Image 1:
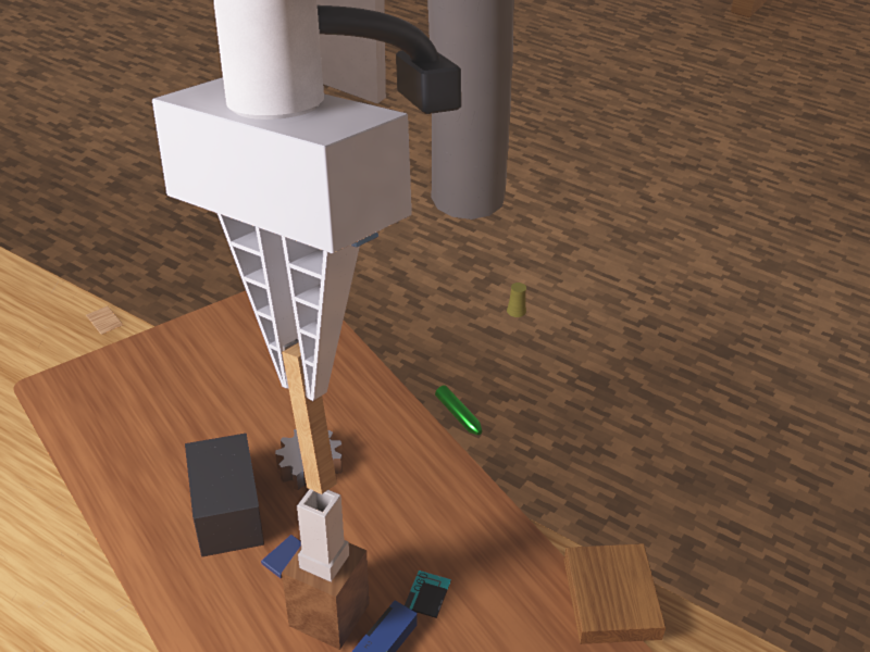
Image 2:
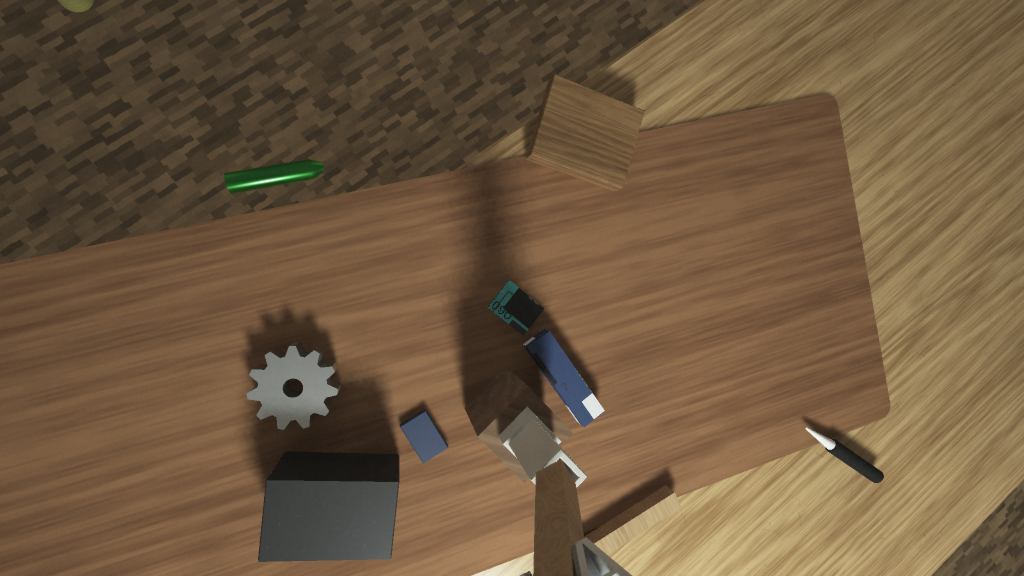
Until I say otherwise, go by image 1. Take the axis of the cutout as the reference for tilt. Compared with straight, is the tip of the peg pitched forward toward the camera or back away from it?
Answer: The tip is pitched forward toward the camera.

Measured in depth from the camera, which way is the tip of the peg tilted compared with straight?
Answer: Toward the camera

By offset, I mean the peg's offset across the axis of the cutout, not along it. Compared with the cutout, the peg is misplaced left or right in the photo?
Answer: Right

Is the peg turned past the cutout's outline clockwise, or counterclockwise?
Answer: clockwise

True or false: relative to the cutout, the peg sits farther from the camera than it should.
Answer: True

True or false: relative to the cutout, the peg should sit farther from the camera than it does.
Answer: False

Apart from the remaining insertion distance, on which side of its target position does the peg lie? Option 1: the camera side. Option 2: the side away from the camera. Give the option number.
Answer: 2

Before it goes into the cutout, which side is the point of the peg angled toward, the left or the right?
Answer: It's angled toward the right.

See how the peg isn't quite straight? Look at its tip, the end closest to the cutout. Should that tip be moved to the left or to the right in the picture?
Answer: Left
